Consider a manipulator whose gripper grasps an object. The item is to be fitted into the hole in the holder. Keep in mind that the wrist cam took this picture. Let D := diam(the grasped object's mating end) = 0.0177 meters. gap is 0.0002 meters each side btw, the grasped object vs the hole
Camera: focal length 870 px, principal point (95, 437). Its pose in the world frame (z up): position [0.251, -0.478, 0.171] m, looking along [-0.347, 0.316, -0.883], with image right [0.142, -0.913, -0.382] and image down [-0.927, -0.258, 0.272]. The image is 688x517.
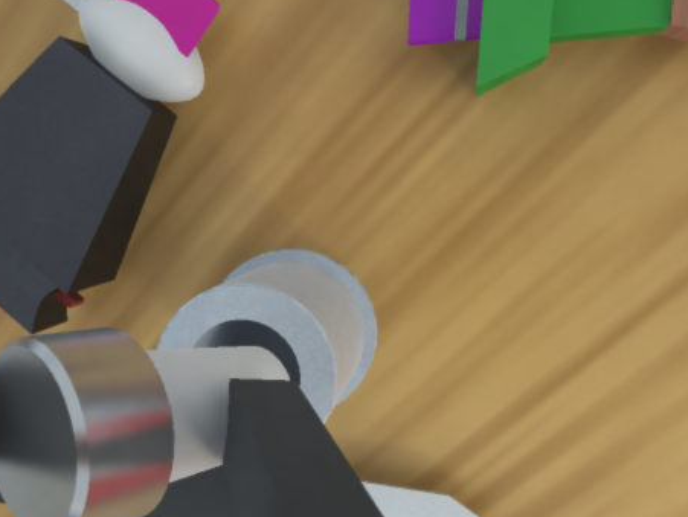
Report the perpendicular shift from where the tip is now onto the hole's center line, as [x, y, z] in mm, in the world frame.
[-0.3, 4.5, 0.0]
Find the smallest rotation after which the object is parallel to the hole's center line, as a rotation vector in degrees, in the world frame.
[33, 5, 0]
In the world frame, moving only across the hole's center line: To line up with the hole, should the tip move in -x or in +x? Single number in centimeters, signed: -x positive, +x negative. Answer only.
0.0
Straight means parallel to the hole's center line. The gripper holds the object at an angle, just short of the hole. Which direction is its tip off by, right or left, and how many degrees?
Right, 33.7 degrees
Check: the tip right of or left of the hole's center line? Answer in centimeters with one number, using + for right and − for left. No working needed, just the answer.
+0.4
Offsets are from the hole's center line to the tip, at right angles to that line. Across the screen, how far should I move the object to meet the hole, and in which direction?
4 mm to the left
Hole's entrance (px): (241, 377)
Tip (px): (255, 398)
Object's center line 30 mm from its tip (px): (78, 430)
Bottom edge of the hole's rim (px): (238, 433)
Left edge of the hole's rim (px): (185, 372)
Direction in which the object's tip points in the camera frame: [0.83, -0.16, 0.53]
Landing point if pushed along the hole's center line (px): (270, 382)
